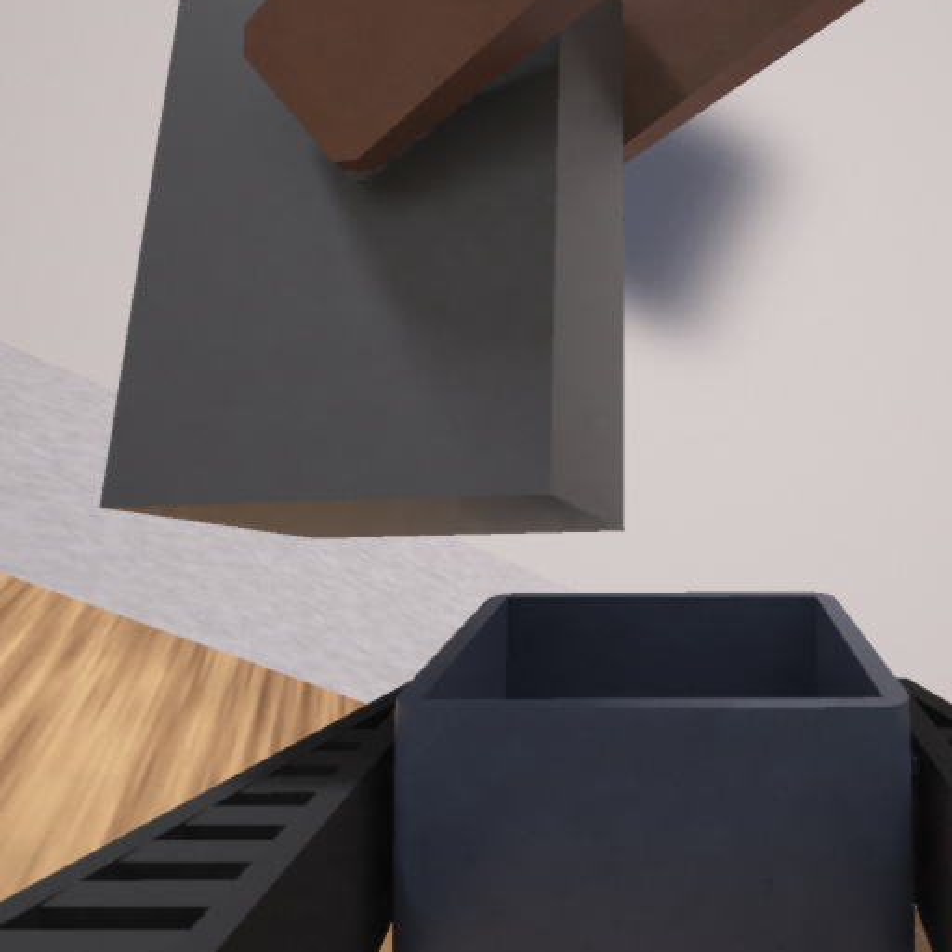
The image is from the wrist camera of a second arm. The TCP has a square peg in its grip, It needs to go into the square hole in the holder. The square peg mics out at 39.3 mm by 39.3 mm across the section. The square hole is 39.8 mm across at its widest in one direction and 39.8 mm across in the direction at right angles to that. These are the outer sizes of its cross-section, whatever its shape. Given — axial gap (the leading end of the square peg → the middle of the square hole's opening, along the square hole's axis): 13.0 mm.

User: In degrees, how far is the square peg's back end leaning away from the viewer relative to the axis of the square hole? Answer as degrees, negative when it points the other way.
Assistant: 12.7
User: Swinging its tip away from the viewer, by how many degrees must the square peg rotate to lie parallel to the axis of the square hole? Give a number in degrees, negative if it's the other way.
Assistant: 12.7
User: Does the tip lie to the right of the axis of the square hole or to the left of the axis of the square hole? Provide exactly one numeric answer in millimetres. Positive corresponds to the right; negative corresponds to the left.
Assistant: -26.1
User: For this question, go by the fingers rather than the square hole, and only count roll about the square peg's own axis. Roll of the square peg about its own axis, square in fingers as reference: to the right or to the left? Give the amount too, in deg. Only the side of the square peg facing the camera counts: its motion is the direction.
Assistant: 5.3° left
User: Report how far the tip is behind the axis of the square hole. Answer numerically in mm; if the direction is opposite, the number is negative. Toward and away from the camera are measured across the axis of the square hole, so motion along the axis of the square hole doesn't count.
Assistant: -0.5
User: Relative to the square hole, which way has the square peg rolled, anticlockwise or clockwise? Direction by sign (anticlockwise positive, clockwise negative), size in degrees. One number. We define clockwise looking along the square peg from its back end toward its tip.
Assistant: -5.4
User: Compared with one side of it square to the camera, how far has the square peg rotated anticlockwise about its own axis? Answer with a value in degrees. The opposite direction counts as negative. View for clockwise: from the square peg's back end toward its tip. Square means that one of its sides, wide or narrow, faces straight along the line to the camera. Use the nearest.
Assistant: -21.5
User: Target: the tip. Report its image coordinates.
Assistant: (407, 521)
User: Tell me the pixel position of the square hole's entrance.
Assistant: (657, 637)
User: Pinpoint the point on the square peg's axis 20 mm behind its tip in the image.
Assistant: (419, 336)
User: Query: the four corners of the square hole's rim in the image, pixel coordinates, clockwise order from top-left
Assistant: (506, 597), (815, 596), (883, 697), (420, 699)
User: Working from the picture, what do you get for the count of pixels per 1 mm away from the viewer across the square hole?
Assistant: 2.7
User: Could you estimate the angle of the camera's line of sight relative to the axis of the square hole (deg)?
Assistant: 75.6
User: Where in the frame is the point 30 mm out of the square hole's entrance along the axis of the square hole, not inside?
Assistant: (655, 357)
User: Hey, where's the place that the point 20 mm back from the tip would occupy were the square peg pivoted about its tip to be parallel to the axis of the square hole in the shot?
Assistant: (410, 328)
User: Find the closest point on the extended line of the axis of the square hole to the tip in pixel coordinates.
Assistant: (656, 514)
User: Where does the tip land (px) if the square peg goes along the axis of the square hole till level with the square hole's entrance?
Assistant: (405, 649)
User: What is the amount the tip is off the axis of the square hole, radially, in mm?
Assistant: 26.1
